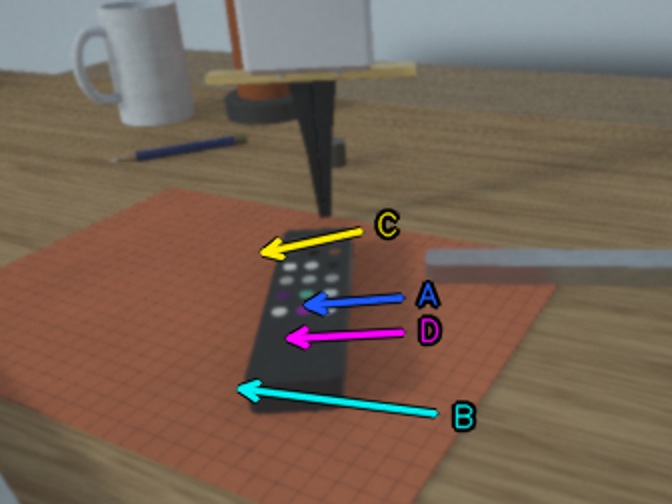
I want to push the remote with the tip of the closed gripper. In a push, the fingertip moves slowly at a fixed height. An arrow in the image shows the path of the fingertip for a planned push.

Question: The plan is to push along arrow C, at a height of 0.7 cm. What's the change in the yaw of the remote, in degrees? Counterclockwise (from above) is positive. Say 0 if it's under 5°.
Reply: 16

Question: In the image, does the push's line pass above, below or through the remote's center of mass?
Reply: Above it

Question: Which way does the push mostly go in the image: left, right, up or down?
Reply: left
